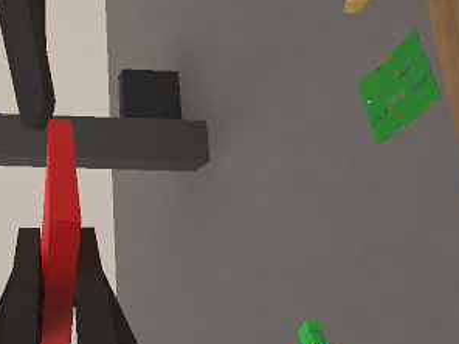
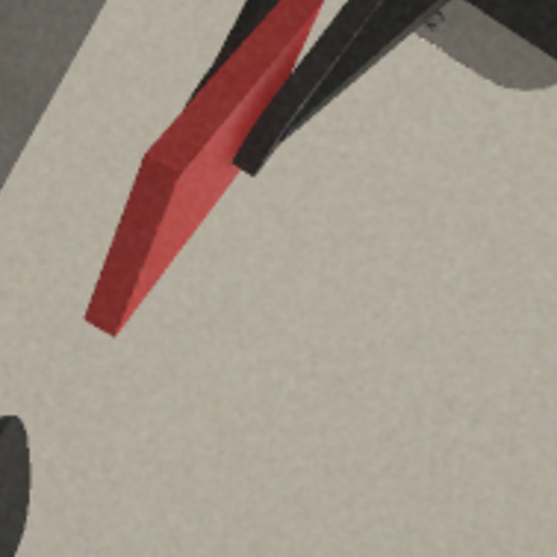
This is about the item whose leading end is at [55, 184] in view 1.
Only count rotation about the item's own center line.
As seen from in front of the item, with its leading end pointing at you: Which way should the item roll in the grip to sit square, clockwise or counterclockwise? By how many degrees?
5° clockwise

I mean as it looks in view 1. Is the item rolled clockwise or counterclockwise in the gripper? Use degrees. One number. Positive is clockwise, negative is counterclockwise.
5

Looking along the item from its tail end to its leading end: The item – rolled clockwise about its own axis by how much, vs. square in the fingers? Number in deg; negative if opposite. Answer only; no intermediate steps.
5

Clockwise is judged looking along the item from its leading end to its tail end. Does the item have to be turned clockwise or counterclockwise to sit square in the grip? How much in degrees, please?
5° clockwise
